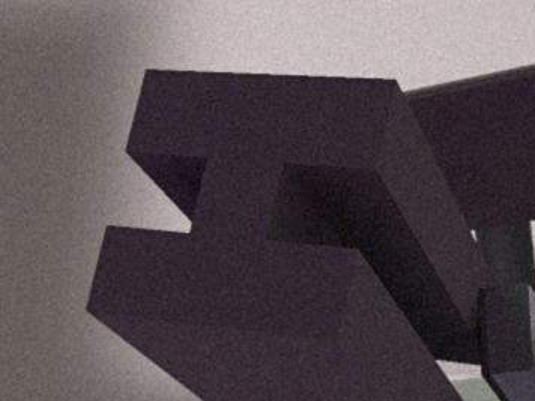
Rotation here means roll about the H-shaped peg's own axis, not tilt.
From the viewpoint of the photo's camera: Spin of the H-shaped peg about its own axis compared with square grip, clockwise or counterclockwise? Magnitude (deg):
clockwise, 13.8°

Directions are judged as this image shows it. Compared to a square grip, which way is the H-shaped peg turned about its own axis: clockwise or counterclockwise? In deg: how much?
clockwise, 13.8°

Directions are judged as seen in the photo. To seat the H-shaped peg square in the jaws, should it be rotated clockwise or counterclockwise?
counterclockwise
